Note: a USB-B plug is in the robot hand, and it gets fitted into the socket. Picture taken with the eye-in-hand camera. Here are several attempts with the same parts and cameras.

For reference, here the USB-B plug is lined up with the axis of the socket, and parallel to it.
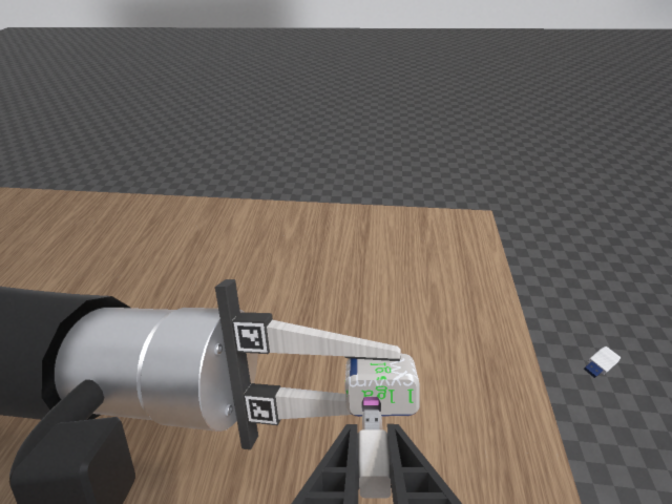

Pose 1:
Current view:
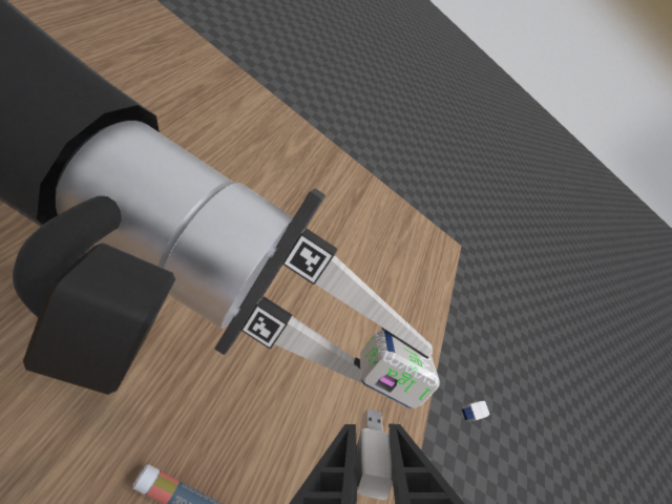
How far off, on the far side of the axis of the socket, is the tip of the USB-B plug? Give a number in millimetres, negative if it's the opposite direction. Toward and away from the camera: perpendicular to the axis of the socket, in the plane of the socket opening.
6.9
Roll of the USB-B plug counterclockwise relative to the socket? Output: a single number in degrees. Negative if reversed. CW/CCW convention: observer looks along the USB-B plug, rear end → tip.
20
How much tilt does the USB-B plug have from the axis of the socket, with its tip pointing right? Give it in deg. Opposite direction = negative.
1
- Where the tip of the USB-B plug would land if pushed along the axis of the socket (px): (370, 396)
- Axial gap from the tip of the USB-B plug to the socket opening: 11.2 mm

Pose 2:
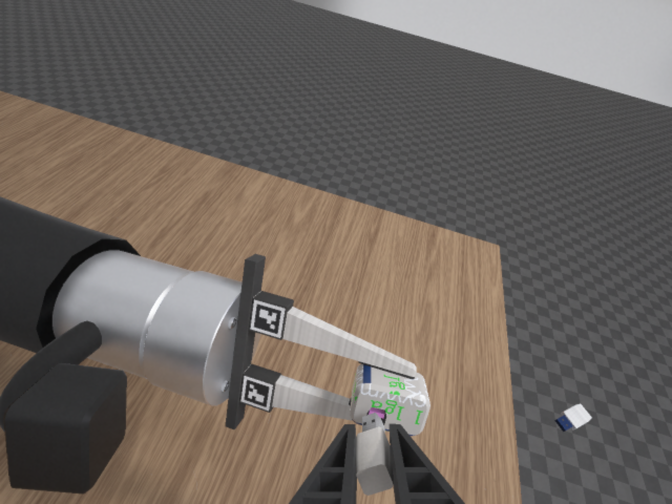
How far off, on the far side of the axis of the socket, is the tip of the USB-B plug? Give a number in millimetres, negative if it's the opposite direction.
0.1
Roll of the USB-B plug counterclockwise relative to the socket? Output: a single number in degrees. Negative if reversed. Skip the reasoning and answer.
33
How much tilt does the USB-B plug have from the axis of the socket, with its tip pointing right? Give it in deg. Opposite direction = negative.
-2
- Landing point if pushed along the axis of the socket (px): (372, 416)
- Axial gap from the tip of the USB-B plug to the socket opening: 3.5 mm

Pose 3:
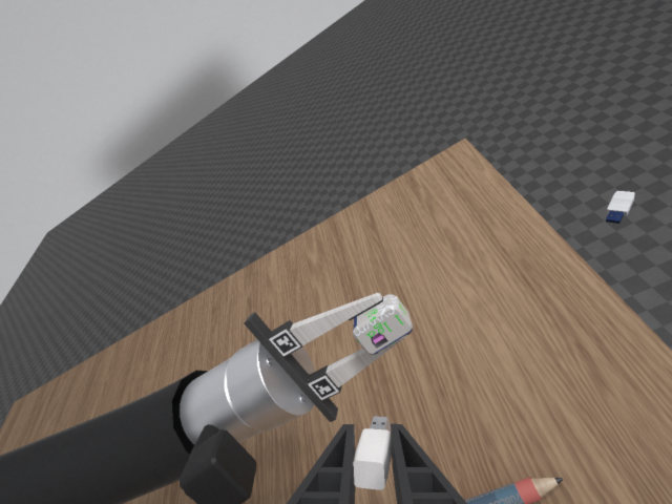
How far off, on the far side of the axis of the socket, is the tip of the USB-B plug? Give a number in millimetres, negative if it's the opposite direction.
2.9
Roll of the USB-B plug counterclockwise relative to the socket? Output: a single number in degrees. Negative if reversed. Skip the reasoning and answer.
-31
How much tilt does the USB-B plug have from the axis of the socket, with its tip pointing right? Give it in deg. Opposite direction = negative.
9
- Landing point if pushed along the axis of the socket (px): (374, 344)
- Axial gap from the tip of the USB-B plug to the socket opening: 62.7 mm

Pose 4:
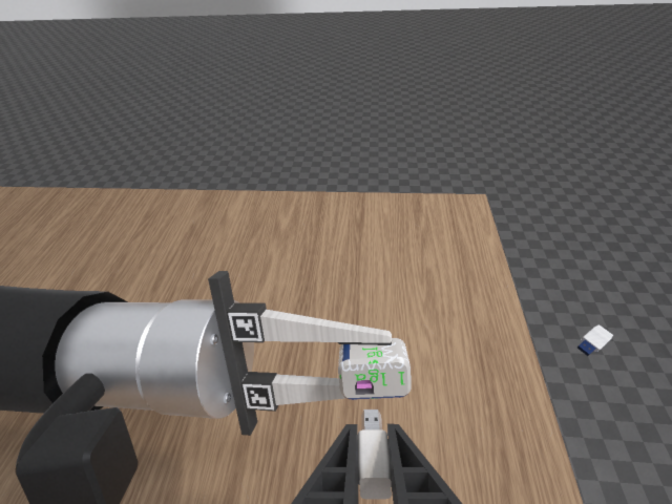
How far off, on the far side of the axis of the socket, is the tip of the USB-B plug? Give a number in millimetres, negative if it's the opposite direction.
3.1
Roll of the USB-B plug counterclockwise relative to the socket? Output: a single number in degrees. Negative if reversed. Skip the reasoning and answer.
-2
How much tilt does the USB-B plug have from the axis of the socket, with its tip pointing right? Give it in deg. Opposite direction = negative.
0
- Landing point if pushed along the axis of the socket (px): (369, 393)
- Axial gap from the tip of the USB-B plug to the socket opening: 14.0 mm

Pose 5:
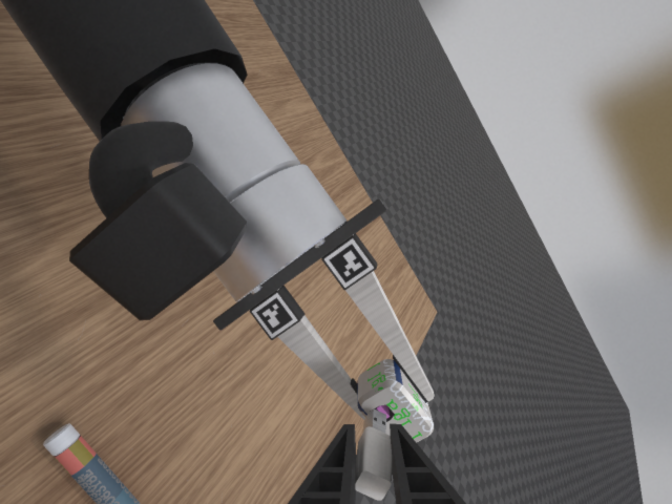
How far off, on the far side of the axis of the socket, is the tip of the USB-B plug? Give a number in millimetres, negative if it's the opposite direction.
1.4
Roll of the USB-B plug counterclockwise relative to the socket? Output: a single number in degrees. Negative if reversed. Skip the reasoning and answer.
31
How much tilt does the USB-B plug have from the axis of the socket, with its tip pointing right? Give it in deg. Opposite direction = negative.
5
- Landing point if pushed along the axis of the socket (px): (376, 417)
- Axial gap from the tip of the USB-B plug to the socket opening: 0.5 mm

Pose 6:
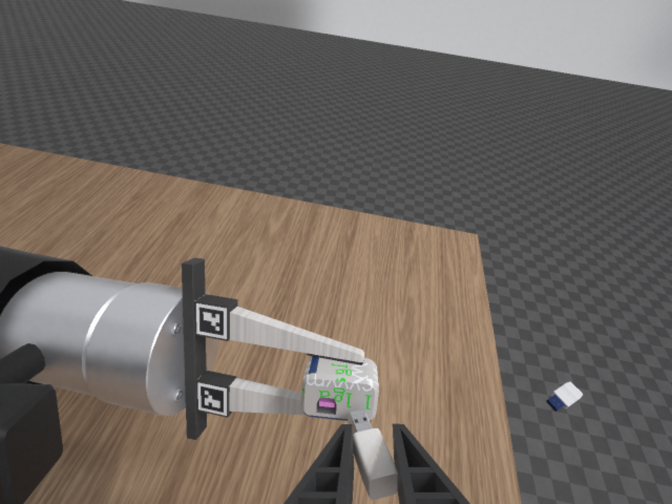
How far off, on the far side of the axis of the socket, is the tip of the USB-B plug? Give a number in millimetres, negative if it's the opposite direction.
2.8
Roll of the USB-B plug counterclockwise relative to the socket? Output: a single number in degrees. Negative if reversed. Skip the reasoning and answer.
8
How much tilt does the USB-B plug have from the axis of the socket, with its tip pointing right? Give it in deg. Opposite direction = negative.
-17
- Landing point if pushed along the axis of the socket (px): (356, 414)
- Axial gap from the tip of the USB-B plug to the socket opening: 1.7 mm

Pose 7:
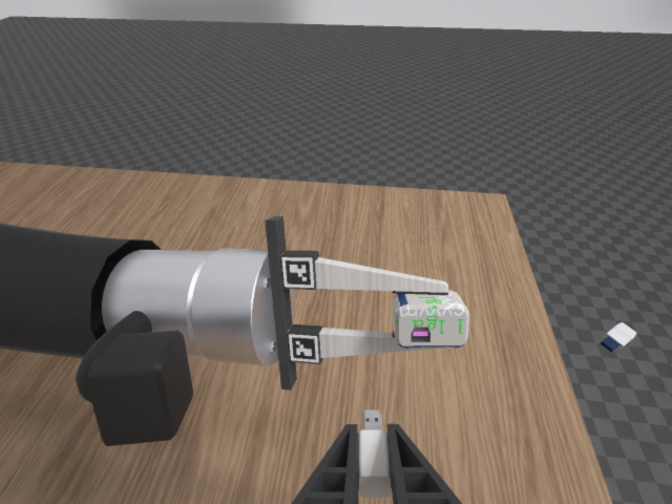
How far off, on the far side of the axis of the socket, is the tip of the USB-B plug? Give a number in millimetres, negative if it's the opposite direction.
23.1
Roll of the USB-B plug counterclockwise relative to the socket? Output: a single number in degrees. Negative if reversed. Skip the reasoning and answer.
1
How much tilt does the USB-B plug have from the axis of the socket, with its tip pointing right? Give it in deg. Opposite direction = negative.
0
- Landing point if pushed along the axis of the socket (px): (370, 386)
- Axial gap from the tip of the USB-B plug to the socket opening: 19.7 mm
